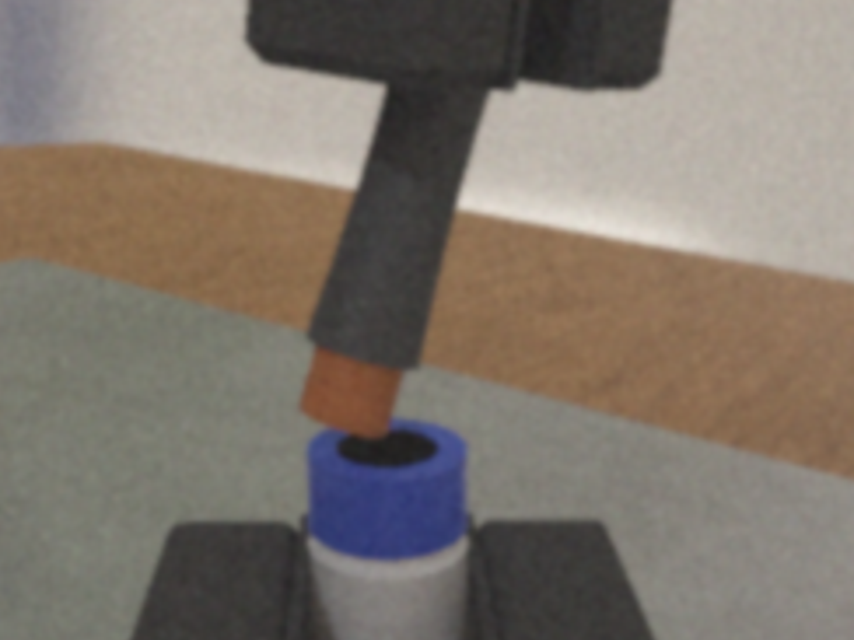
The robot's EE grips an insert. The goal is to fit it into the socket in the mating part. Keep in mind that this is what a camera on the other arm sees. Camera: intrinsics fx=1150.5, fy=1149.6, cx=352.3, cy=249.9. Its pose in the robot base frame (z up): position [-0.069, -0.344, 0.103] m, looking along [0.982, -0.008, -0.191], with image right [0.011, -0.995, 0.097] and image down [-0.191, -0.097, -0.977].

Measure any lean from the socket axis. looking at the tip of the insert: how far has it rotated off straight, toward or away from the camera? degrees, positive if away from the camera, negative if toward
-9.2°

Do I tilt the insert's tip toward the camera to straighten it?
No.

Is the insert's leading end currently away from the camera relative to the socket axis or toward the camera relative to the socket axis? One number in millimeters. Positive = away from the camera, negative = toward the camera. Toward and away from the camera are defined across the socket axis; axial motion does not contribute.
-1.2

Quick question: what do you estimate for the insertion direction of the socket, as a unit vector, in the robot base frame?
[0.03, -0.11, -0.99]

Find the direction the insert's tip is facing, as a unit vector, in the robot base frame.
[-0.13, 0.18, -0.98]

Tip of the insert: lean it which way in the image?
Right

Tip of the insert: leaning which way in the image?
Left

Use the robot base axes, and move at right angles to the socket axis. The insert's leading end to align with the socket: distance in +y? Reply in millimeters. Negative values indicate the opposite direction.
-4.2

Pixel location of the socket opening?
[387, 447]

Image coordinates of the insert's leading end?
[342, 421]

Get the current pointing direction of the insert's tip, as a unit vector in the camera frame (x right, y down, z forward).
[-0.27, 0.96, 0.06]

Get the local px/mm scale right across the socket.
10.4

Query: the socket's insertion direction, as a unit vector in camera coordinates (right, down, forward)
[0.01, 0.98, 0.22]

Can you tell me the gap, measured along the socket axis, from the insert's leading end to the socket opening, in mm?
3.2 mm

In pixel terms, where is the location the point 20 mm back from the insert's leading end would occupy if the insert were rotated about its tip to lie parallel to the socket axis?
[338, 212]

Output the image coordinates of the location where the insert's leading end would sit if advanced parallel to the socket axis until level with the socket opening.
[342, 452]

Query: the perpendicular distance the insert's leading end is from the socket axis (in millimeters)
4.4 mm
